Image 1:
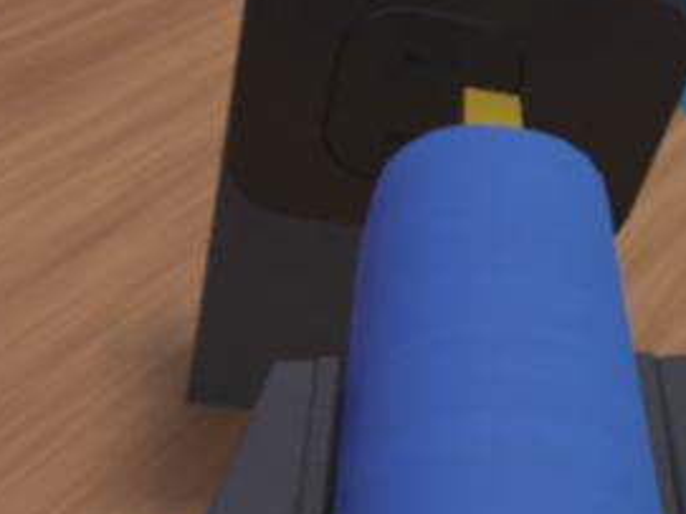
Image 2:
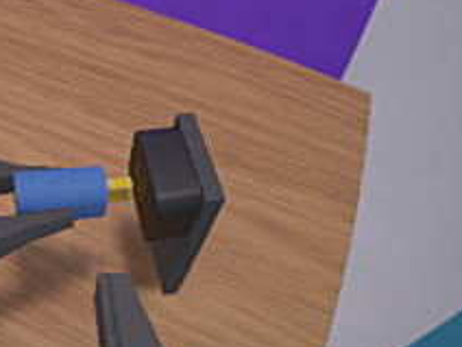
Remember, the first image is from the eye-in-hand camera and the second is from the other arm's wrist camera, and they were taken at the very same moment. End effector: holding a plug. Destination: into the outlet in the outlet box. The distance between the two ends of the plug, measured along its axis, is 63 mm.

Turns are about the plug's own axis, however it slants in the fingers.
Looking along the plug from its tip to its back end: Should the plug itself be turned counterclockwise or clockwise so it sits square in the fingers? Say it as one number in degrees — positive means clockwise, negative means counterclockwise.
14.5
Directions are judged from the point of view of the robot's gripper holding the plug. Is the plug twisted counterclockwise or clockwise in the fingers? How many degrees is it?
14.5° clockwise
